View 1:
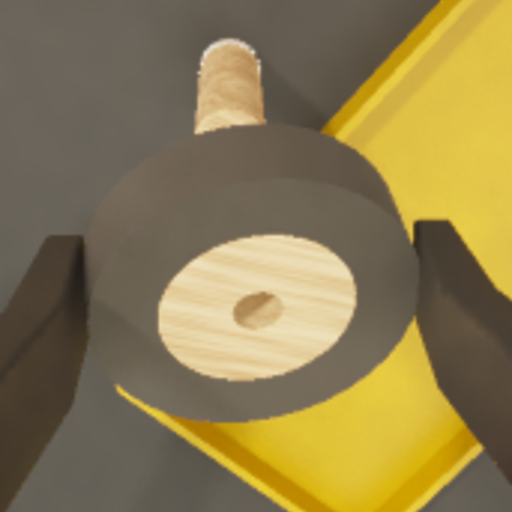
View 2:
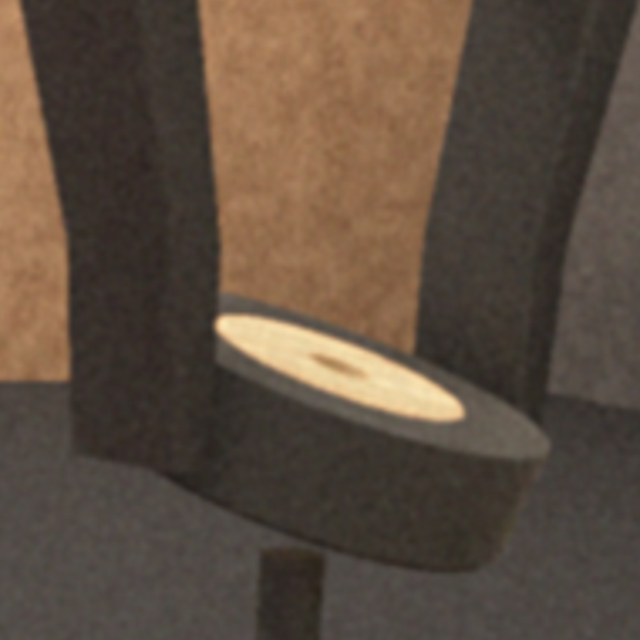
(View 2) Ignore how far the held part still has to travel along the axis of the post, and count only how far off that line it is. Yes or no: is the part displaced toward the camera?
No
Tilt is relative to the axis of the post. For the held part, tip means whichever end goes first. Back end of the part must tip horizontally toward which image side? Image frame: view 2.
Left
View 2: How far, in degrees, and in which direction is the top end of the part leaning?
18° to the right
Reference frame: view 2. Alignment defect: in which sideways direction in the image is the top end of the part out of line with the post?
Right
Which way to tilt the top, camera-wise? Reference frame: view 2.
Away from the camera.
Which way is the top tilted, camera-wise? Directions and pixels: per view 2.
Toward the camera.
